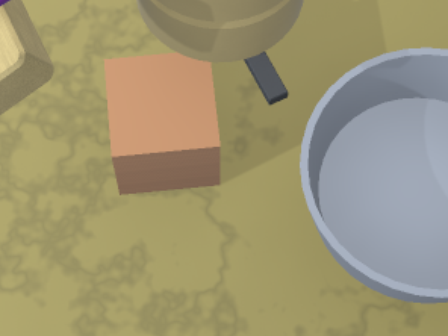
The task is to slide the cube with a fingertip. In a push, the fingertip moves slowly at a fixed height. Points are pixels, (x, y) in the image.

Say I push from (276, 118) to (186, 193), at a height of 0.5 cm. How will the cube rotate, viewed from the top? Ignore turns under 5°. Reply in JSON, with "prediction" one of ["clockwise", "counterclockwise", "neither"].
{"prediction": "clockwise"}
